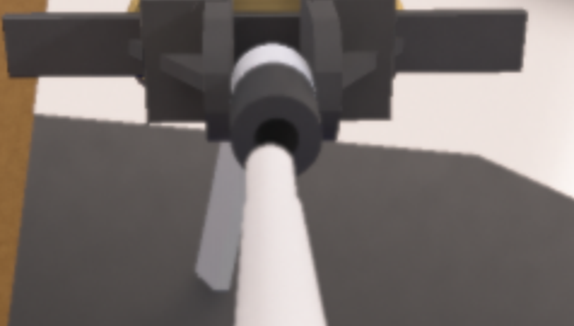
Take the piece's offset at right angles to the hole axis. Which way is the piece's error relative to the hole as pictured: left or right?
Left

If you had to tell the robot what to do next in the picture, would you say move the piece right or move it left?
I'd say move it right.
